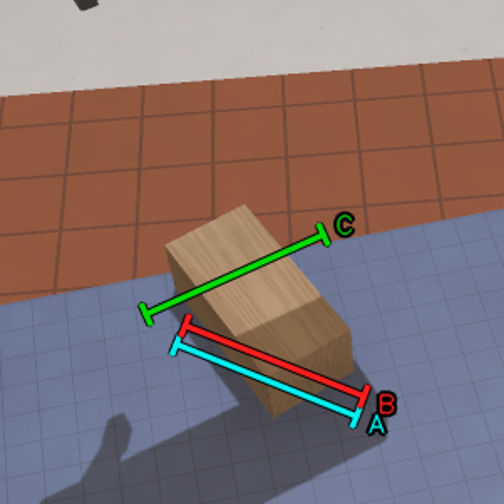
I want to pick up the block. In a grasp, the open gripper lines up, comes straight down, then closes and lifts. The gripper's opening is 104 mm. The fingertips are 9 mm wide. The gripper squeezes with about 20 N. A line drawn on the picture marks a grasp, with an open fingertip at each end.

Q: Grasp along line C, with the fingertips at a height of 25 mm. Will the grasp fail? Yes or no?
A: No
